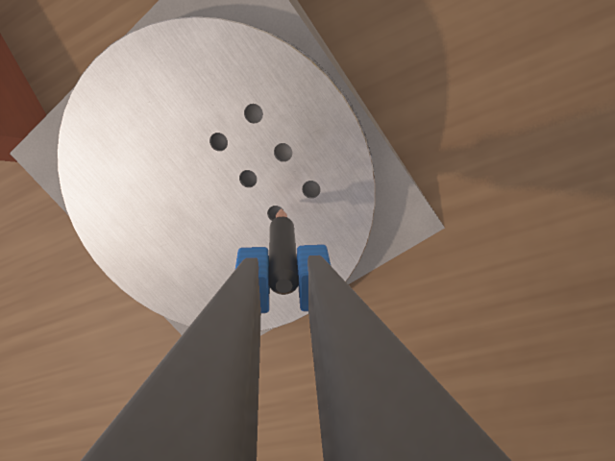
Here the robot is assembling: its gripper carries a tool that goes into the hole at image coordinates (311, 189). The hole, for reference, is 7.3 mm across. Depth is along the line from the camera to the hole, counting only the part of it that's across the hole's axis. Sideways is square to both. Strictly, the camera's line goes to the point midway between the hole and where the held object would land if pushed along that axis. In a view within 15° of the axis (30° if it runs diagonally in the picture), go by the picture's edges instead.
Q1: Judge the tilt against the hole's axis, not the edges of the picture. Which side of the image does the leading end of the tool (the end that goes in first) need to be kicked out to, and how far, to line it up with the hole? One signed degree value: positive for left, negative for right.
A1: -12°
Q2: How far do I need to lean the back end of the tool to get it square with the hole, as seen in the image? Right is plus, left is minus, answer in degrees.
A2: -12°
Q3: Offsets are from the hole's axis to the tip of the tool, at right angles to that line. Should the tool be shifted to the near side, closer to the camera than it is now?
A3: Yes
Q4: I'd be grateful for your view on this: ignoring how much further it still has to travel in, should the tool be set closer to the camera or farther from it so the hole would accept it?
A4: closer
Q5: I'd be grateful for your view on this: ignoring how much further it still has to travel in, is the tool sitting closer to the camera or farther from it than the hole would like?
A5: farther
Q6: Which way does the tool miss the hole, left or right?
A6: left
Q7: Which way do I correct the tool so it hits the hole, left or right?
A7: right
